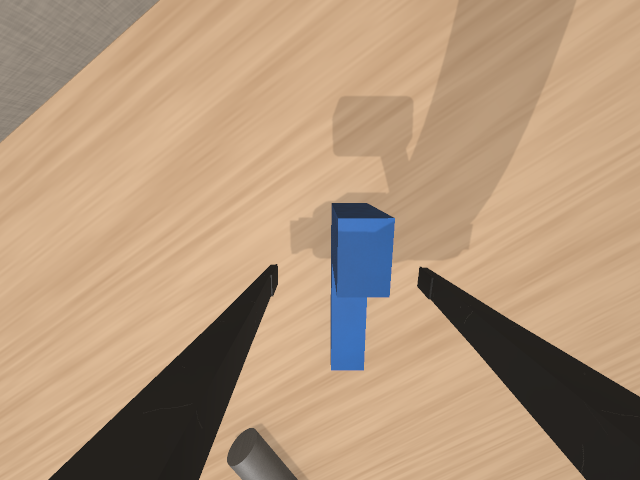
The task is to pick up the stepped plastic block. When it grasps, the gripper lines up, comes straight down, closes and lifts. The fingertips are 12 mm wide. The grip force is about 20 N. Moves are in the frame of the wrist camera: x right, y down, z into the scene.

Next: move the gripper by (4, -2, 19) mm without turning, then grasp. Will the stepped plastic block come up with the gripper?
Yes

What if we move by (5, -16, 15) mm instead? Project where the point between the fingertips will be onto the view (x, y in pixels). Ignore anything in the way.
(353, 246)

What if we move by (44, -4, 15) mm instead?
(416, 266)
